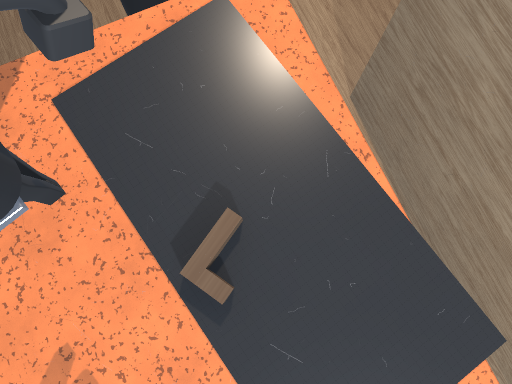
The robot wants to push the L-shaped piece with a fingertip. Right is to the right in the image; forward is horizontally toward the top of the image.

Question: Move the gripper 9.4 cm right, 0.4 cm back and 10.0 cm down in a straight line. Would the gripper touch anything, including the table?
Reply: No
